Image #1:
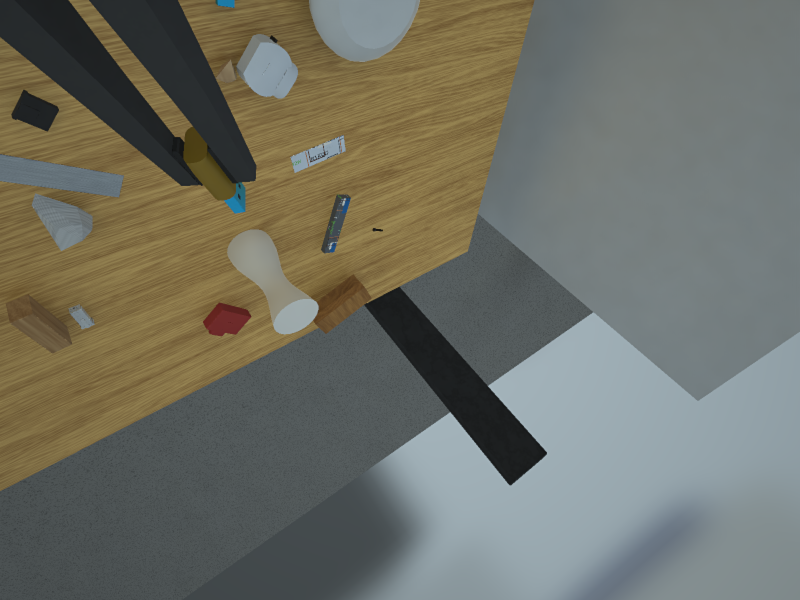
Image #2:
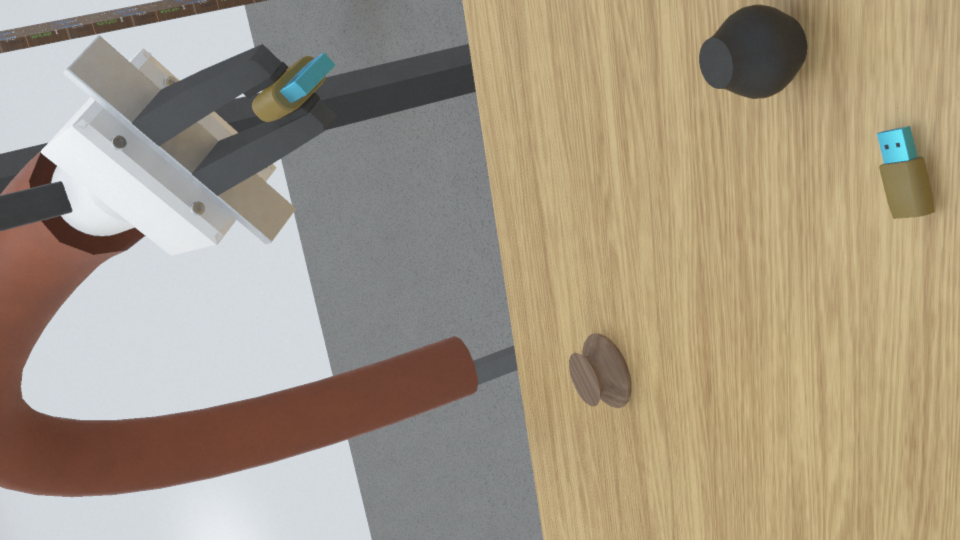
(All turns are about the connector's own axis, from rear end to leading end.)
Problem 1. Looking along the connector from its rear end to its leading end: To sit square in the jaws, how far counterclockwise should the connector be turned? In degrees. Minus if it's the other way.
-5
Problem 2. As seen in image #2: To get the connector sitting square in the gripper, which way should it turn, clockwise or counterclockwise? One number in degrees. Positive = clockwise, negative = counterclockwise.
-5
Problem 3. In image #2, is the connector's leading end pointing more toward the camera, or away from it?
toward
